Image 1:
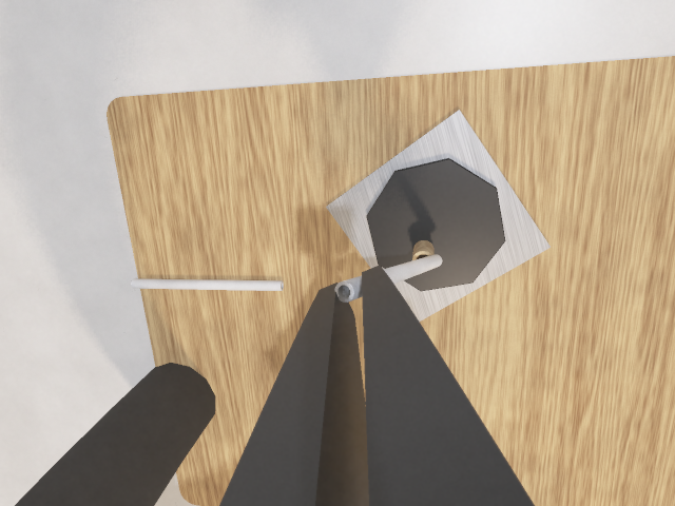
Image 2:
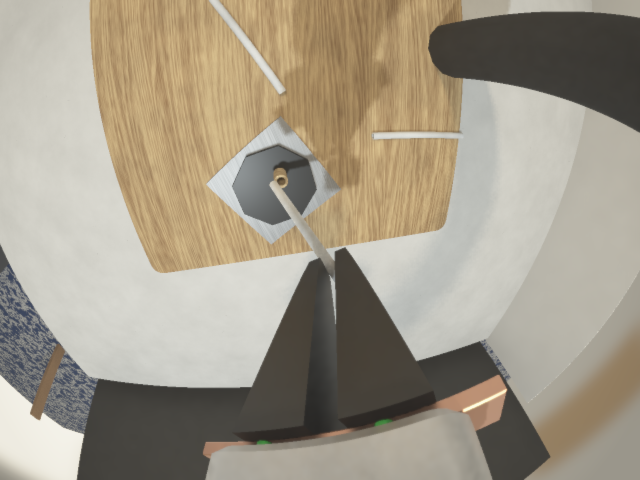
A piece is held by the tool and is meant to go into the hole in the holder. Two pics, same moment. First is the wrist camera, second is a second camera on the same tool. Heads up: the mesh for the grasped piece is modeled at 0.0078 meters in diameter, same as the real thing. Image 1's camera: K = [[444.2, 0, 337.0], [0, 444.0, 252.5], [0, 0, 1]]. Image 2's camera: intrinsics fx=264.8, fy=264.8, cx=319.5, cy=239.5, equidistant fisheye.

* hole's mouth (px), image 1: [423, 261]
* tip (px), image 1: [435, 260]
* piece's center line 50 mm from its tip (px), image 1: [409, 269]
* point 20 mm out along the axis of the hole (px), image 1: [422, 272]
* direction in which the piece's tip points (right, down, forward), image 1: [0.46, -0.07, 0.88]
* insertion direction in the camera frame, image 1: [0.19, -0.29, 0.94]
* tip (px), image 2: [273, 184]
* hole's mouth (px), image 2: [281, 181]
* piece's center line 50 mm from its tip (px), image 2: [294, 214]
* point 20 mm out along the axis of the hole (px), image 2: [282, 189]
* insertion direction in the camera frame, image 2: [-0.19, -0.53, 0.83]
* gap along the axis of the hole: 1.5 mm
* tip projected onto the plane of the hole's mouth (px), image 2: [273, 183]
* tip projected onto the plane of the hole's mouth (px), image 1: [435, 259]
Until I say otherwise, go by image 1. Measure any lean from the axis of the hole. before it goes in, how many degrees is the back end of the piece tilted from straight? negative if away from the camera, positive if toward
+12.7°
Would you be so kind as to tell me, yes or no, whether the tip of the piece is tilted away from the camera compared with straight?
Yes
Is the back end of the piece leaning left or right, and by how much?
Left, 15.7°
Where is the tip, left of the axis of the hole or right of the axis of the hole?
right
